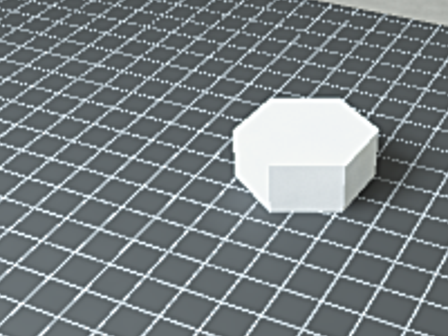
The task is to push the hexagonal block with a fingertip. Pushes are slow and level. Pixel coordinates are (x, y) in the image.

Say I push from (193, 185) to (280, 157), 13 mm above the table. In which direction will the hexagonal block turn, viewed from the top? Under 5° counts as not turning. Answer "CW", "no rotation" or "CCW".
no rotation
